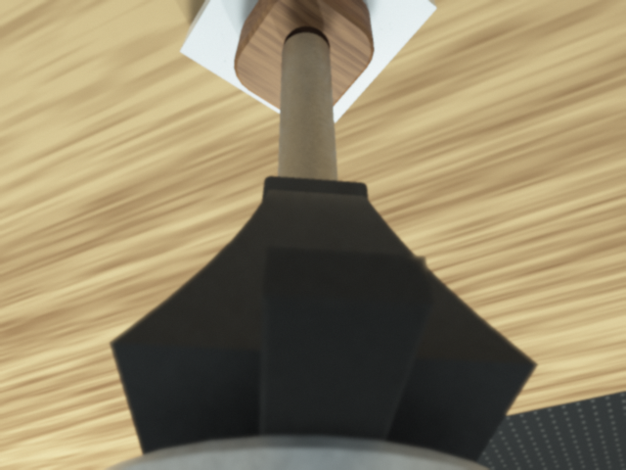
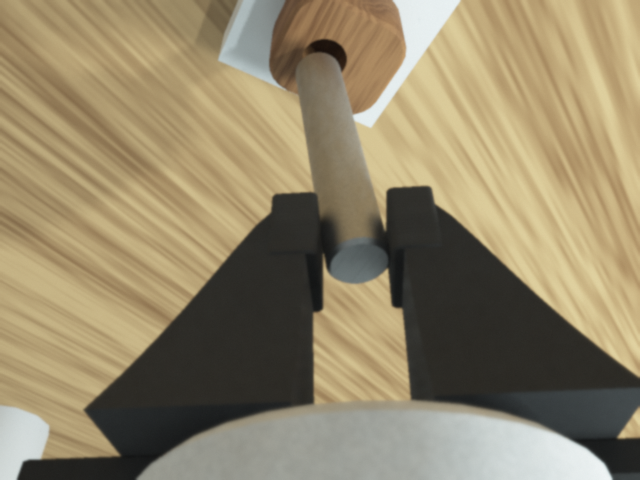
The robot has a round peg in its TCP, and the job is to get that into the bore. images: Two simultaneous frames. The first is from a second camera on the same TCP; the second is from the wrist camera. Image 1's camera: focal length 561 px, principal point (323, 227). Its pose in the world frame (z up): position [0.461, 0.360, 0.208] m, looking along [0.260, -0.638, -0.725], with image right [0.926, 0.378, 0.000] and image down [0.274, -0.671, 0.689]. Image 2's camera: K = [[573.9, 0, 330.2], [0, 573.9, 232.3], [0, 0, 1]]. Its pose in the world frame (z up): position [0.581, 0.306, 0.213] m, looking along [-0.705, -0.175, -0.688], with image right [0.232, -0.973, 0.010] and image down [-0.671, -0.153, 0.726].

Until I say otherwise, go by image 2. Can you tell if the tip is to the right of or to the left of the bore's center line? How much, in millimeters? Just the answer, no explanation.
2.2 mm left
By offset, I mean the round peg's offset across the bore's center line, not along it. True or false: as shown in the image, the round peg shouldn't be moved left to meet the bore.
True
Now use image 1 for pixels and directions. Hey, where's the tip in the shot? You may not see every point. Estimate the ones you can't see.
(305, 52)
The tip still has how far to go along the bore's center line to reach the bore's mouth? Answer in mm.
7.0 mm
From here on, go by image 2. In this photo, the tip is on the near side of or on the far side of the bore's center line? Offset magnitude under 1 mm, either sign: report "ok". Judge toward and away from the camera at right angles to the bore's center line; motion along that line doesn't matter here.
ok
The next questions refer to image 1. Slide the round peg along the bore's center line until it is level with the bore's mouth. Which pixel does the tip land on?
(306, 42)
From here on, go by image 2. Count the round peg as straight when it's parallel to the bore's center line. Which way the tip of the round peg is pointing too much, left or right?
It points too much to the left.
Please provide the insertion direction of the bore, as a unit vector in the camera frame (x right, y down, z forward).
[-0.01, -0.73, 0.69]
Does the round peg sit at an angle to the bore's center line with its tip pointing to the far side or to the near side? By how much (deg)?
3° to the far side
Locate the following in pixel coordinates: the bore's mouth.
(324, 59)
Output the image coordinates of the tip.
(317, 72)
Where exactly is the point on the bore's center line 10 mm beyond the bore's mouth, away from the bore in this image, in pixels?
(324, 76)
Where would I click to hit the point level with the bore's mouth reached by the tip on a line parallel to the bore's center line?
(317, 60)
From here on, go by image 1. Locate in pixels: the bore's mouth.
(306, 49)
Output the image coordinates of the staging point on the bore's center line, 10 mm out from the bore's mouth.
(306, 64)
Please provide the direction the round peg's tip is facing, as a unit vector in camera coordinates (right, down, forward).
[-0.03, -0.77, 0.64]
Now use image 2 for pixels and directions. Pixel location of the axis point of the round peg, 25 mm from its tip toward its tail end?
(326, 114)
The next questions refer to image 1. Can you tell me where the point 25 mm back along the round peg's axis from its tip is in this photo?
(306, 105)
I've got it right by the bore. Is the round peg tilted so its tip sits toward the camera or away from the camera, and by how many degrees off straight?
Tip toward the camera, 7°
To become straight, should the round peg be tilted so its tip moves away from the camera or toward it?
It should be tilted so its tip moves away from the camera.
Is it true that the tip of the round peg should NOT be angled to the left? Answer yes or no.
yes
